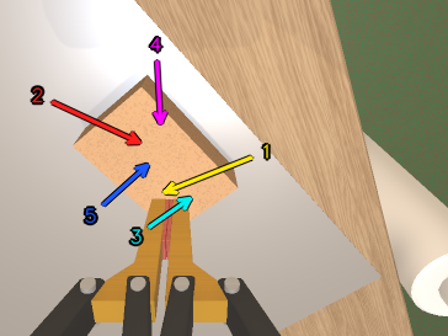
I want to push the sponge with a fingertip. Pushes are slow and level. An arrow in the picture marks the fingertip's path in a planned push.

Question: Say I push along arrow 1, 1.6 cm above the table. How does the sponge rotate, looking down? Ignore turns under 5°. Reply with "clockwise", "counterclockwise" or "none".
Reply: clockwise
